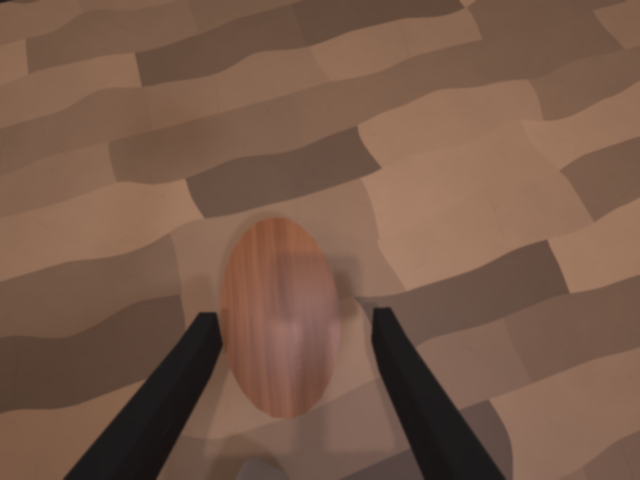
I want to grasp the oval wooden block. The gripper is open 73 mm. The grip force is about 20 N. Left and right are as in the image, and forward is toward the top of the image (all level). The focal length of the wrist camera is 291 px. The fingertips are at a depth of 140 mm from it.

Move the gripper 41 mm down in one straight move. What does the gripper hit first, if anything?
The oval wooden block
